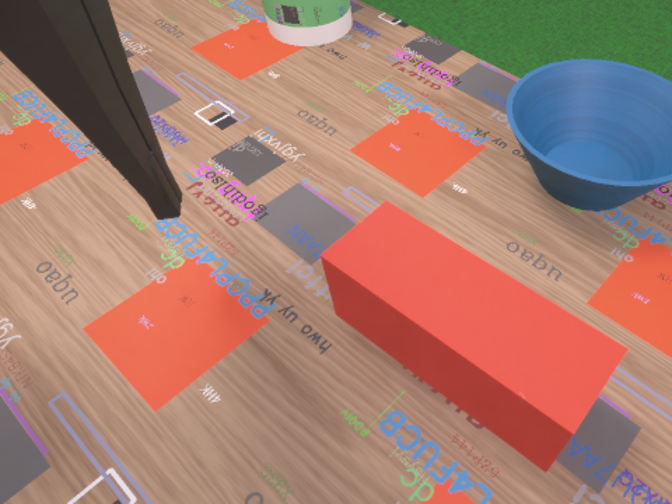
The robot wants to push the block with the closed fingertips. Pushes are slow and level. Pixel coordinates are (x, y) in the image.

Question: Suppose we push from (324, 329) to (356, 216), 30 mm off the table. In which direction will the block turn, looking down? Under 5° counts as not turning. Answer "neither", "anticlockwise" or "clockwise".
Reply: clockwise
